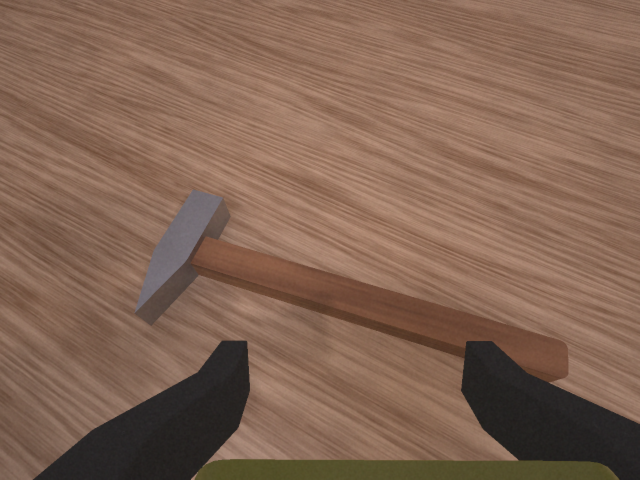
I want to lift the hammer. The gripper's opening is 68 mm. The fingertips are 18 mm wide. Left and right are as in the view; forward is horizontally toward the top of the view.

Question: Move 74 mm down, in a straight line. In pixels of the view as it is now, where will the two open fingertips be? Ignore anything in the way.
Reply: [275, 397] and [413, 398]

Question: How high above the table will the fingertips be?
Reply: 31 mm

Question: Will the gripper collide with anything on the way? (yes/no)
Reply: no

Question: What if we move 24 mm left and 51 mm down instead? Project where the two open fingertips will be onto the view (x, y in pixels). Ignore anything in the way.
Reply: [216, 390] and [371, 391]

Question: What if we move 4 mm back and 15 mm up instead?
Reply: [237, 371] and [484, 372]

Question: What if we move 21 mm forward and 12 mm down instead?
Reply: [260, 315] and [441, 315]

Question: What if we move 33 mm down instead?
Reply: [263, 383] and [435, 384]

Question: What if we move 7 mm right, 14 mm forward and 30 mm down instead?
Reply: [282, 344] and [448, 345]

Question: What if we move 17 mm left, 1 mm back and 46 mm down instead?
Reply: [227, 392] and [386, 393]

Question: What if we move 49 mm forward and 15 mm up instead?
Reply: [255, 213] and [449, 213]

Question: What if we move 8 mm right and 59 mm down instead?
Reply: [289, 393] and [438, 393]
